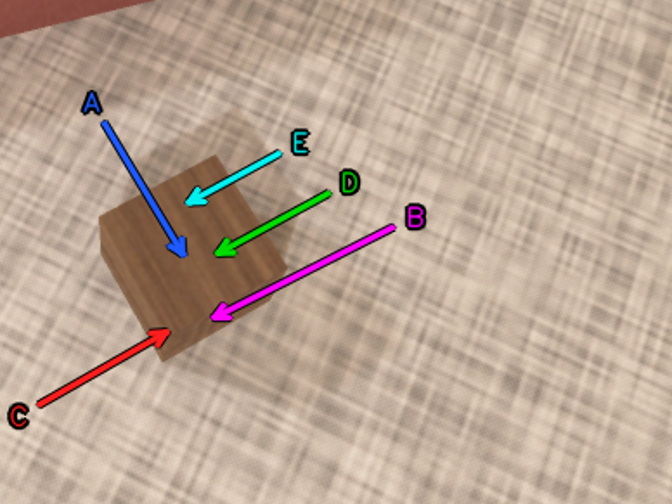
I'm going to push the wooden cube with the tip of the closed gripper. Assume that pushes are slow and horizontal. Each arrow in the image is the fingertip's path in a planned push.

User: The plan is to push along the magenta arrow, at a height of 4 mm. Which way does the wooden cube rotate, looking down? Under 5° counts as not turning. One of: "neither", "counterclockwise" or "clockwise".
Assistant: clockwise
